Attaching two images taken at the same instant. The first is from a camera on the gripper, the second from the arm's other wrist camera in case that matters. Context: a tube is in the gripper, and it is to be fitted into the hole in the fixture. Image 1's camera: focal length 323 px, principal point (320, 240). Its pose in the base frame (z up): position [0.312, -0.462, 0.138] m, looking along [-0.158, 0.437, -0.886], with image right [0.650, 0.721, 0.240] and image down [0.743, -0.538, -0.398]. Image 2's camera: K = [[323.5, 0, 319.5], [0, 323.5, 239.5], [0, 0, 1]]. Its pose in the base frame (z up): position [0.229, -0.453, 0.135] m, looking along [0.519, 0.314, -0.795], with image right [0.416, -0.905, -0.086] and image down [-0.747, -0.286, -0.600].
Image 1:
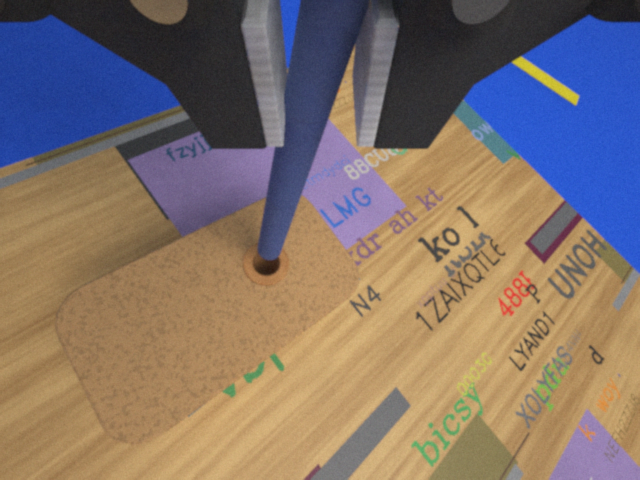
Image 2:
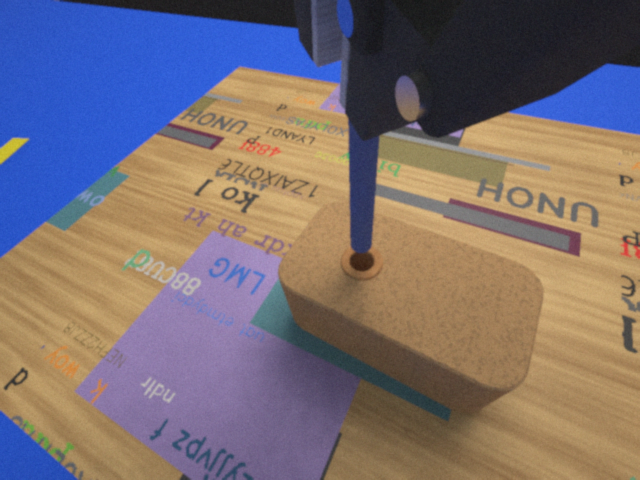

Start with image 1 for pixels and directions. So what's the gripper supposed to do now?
It's lined up and straight, so guide it straight in.
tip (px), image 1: (269, 248)
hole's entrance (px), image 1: (266, 262)
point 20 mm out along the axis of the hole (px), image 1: (273, 237)
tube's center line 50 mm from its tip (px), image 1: (299, 133)
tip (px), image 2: (361, 244)
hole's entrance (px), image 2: (361, 260)
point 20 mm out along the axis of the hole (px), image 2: (362, 224)
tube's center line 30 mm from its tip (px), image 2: (362, 176)
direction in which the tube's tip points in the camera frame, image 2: [0.09, 0.60, 0.80]
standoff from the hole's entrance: 10.2 mm
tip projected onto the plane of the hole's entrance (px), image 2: (360, 261)
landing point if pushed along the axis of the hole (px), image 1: (266, 260)

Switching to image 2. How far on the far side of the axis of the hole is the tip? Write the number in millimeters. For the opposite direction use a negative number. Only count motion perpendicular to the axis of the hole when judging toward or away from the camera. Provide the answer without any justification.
-0.3
